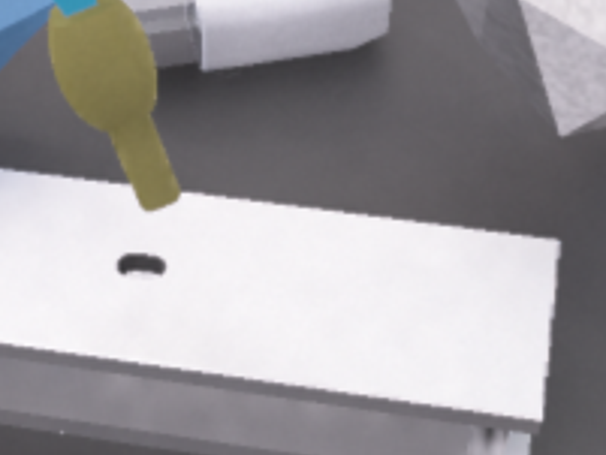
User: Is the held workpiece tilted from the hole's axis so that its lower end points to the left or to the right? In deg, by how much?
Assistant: 16° right

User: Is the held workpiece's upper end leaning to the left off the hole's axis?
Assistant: Yes

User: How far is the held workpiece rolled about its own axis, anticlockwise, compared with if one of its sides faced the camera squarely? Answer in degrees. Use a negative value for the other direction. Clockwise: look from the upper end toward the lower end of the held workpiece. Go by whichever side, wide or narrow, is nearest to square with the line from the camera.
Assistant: -4

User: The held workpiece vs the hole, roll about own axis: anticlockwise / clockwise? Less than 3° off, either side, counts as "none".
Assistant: Anticlockwise

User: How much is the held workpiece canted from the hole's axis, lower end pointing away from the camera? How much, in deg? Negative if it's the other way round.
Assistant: -4

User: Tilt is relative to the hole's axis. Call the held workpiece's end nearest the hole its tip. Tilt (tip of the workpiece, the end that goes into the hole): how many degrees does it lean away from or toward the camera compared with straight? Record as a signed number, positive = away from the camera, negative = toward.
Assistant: -4°
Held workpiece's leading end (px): (161, 200)
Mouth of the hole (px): (141, 266)
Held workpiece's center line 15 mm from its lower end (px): (120, 102)
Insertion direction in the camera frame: [0.02, 0.59, 0.80]
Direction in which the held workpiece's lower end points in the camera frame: [0.29, 0.61, 0.74]
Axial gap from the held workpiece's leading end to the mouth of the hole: 11.9 mm
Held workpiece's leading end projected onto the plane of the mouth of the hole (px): (165, 270)
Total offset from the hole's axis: 3.3 mm
